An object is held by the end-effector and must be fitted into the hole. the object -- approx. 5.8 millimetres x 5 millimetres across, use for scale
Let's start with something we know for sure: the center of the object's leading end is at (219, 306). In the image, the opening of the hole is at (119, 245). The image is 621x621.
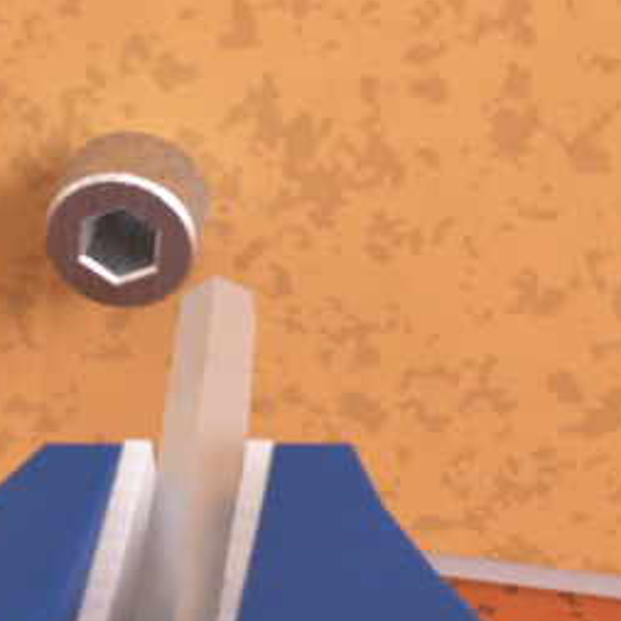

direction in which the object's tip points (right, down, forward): [-0.05, -0.58, 0.81]
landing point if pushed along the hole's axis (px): (231, 250)
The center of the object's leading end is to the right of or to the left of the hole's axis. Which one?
right
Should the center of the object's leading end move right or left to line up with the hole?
left
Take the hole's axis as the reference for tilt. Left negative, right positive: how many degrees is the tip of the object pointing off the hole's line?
-3°
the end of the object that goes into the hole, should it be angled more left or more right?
right
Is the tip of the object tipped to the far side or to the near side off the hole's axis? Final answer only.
near side
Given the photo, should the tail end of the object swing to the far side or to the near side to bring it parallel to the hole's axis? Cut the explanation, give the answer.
near side
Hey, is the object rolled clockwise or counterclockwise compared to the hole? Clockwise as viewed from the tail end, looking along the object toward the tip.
counterclockwise
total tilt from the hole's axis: 4°
